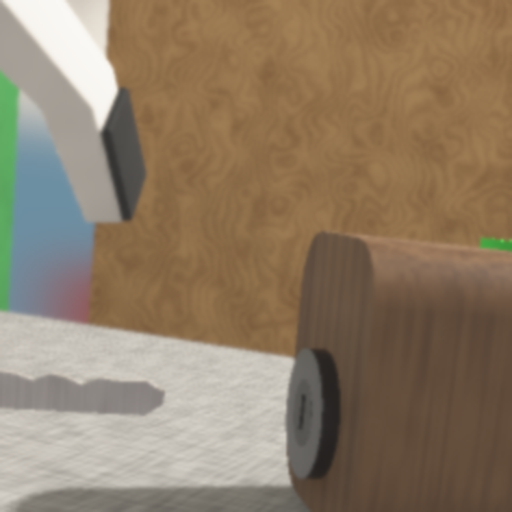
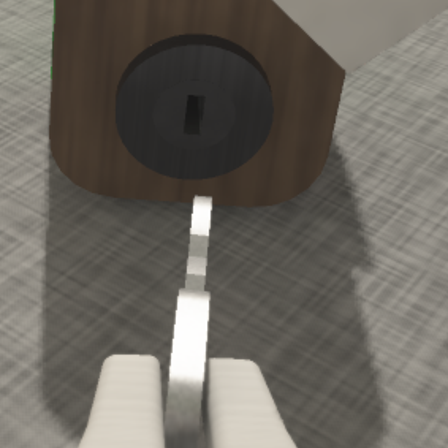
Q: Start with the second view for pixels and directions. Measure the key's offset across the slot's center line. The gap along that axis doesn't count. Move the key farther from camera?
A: Yes
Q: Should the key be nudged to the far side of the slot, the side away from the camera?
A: Yes
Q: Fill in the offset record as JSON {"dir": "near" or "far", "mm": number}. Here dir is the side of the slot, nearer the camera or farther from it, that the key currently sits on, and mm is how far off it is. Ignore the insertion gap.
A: {"dir": "near", "mm": 2}
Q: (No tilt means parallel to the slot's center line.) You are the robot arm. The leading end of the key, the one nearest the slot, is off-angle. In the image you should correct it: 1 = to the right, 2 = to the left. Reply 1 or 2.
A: 2
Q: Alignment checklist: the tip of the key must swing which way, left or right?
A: left
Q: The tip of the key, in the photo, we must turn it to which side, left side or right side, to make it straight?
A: left
